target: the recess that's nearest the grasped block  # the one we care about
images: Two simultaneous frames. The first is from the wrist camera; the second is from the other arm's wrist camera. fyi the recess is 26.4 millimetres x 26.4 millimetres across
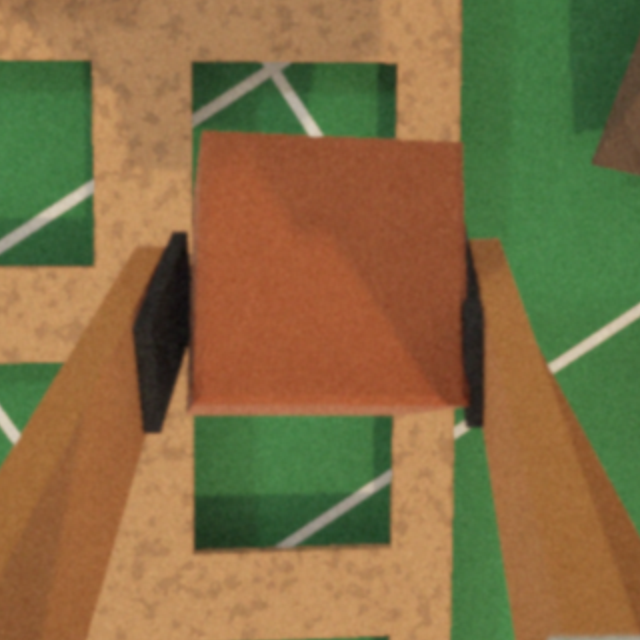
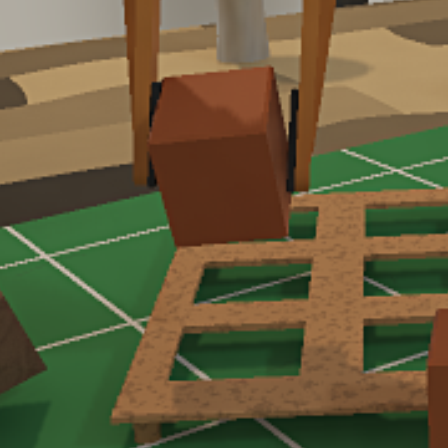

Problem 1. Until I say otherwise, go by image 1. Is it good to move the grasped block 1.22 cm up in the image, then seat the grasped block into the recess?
Not yet. Tilt the grasped block's rear end 5 degrees left and 20 degrees down in the image, pivoting on its leading end. Roll it 2 degrees counterclockwise, as seen from its rear end. Then make that move, and guide it straight in.
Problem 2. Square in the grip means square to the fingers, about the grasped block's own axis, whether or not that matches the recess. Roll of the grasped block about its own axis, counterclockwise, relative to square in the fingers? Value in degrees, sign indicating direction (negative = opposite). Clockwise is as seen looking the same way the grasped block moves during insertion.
-1
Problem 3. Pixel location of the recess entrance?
(294, 164)
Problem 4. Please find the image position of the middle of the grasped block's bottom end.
(297, 305)
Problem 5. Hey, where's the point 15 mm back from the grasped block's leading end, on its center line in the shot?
(316, 285)
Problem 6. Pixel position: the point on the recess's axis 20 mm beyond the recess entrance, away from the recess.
(301, 184)
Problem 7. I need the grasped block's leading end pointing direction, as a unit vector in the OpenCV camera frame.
[-0.17, 0.24, 0.96]
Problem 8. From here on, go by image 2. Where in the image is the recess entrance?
(238, 350)
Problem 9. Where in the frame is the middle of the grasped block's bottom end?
(236, 209)
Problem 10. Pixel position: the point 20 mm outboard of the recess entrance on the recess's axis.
(230, 258)
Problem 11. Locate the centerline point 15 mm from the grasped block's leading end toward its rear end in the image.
(223, 151)
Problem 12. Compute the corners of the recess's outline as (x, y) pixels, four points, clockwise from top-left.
(182, 326), (305, 321), (299, 375), (164, 381)
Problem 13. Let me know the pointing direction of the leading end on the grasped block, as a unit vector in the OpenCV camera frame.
[0.13, 0.80, 0.59]
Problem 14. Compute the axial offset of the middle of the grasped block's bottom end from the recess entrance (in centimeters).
2.61
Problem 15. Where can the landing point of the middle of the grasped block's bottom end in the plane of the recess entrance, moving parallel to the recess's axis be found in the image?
(246, 325)
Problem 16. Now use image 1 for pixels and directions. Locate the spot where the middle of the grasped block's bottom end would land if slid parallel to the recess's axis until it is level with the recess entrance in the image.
(290, 259)
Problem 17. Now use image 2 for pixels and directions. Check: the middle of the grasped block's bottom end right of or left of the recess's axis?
right
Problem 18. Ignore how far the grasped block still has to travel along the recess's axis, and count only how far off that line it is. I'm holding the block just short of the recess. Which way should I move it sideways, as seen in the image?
Left.
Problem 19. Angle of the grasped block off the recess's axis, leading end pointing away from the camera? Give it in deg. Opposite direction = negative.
+19
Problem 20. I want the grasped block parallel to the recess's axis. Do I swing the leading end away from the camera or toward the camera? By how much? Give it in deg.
19 degrees toward
